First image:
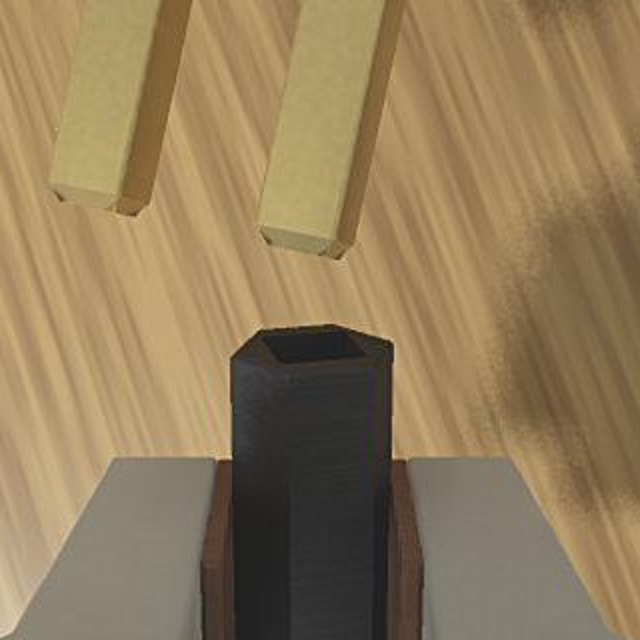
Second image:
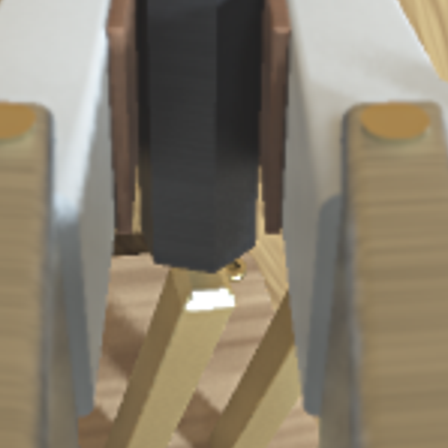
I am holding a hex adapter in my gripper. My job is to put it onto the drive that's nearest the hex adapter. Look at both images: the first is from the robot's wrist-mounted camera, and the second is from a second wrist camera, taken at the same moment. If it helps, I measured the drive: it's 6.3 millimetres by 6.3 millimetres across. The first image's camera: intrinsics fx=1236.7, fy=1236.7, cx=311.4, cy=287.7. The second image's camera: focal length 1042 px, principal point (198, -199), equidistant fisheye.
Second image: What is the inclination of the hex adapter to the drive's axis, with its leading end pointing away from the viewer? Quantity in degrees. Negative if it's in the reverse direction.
-11
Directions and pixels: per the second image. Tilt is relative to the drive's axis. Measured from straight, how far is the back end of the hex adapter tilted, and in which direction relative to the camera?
11°, away from the camera
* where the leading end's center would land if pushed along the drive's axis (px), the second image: (184, 272)
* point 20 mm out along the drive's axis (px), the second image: (248, 169)
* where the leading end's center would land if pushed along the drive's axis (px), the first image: (331, 258)
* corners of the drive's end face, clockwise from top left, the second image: (177, 261), (221, 257), (233, 294), (189, 299)
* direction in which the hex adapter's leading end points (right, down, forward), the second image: [0.00, 0.96, 0.27]
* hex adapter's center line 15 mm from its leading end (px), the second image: (197, 124)
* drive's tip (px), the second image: (205, 278)
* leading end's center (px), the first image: (313, 346)
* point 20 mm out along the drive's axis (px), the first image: (245, 513)
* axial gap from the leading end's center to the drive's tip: 7 mm
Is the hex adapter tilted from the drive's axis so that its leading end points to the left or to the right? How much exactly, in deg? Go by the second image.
15° right
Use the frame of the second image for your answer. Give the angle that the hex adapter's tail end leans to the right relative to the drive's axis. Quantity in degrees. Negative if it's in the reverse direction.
-15
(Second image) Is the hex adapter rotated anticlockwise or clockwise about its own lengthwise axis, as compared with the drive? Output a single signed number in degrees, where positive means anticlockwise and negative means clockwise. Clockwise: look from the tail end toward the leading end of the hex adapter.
-31
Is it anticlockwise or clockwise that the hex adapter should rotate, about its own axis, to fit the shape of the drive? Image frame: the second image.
anticlockwise
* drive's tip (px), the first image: (301, 252)
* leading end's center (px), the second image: (197, 239)
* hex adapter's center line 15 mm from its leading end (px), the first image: (313, 528)
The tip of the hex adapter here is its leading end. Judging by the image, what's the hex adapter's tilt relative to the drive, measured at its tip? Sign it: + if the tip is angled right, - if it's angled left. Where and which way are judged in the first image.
-12°
